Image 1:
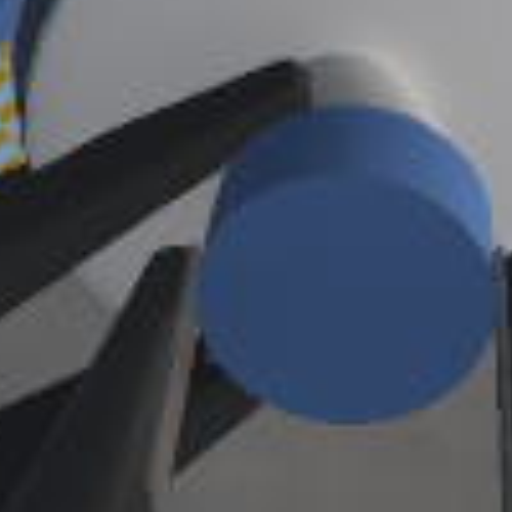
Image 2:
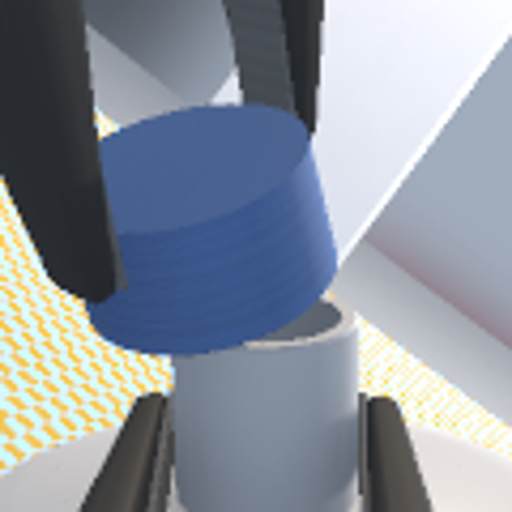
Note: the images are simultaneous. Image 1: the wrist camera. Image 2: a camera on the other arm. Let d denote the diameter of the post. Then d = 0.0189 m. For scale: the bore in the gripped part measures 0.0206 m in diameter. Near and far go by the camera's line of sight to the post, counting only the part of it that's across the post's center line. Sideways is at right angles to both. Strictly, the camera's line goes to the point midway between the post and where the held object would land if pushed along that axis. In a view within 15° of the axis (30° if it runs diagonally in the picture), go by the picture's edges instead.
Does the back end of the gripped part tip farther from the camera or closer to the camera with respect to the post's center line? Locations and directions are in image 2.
closer
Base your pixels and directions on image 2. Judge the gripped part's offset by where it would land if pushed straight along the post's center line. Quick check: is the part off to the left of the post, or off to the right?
It's off to the left.
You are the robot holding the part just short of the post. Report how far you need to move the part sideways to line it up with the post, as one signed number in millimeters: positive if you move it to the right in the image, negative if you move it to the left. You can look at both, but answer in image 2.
+5 mm
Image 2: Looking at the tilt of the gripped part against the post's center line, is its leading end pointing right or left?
right
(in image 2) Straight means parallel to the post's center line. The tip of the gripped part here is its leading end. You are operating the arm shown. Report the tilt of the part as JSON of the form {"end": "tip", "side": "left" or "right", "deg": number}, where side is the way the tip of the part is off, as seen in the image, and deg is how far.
{"end": "tip", "side": "right", "deg": 13}
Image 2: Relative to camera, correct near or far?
Far
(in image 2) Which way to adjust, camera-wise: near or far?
Far.
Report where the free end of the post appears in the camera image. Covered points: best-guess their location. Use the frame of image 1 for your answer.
[388, 225]
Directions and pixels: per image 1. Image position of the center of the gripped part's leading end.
[352, 227]
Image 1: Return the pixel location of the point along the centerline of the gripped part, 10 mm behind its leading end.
[346, 283]
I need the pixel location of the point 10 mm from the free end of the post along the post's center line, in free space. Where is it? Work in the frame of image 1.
[420, 277]
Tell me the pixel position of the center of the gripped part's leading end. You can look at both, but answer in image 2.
[212, 283]
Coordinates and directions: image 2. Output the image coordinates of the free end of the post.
[264, 316]
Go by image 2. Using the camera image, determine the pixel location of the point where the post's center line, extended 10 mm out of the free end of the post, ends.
[263, 220]
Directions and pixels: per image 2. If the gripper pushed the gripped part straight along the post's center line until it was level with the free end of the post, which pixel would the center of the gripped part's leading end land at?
[213, 321]
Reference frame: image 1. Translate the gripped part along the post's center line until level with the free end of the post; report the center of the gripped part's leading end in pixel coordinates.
[340, 206]
